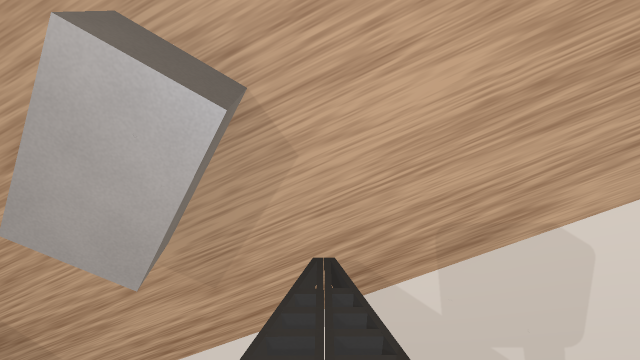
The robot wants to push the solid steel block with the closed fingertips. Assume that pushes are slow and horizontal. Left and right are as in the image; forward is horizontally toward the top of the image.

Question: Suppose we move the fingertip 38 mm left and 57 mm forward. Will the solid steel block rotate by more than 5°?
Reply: Yes

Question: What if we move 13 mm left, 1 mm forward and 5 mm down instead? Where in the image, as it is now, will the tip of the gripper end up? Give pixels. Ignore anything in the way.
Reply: [283, 254]

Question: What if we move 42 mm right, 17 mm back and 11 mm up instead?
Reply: [462, 337]

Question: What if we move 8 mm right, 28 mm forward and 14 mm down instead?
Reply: [351, 166]

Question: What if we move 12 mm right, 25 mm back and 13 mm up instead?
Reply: [362, 359]
